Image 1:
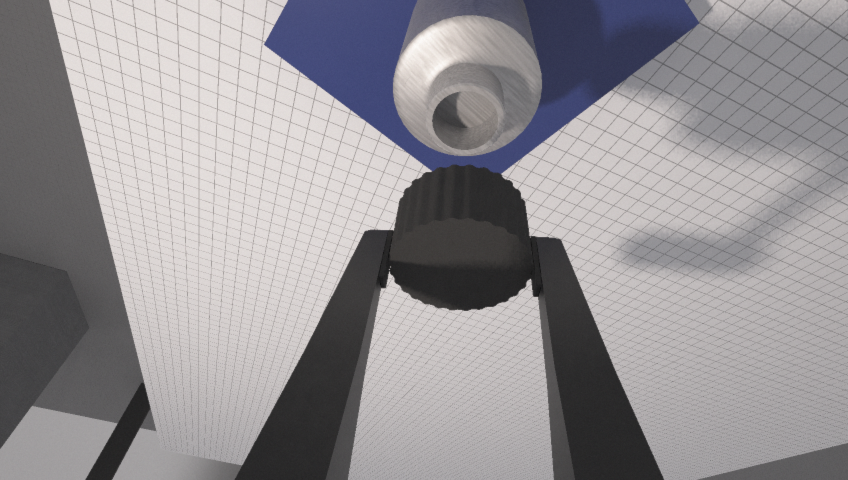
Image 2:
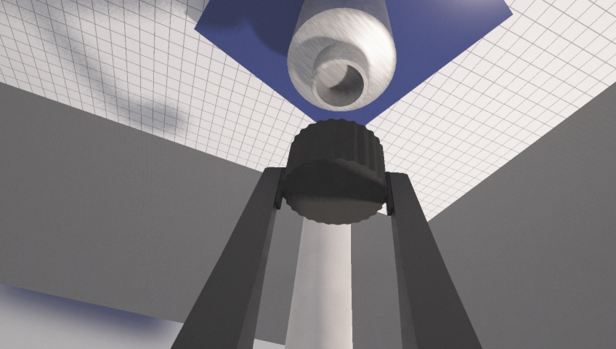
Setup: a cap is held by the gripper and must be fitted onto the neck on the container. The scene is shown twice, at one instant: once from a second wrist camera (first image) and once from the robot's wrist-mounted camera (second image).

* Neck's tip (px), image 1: [464, 122]
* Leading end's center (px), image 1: [461, 216]
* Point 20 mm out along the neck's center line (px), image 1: [463, 148]
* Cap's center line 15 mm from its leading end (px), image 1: [460, 249]
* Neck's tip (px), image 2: [339, 86]
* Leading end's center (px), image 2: [335, 156]
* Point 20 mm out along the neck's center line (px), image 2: [338, 105]
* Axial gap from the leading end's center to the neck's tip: 60 mm
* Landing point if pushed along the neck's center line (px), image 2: [339, 86]
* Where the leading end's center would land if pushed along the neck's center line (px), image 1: [464, 121]

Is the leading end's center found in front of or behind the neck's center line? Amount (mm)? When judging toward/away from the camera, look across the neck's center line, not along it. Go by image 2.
0 mm

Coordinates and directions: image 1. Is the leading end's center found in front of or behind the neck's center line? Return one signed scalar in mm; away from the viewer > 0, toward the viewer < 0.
0

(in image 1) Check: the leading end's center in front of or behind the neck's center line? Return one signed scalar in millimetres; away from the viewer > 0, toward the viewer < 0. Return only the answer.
0
